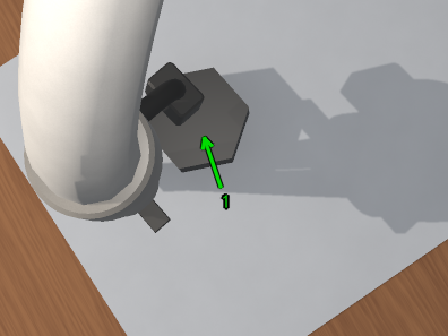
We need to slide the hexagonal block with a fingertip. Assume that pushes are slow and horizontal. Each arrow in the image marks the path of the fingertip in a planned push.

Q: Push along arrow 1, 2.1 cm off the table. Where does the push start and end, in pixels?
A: From (220, 186) to (204, 138)

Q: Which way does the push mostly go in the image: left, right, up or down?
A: up

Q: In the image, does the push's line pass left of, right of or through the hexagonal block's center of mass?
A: Through it

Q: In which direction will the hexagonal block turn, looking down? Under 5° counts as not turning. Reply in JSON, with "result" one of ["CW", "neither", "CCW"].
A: {"result": "neither"}
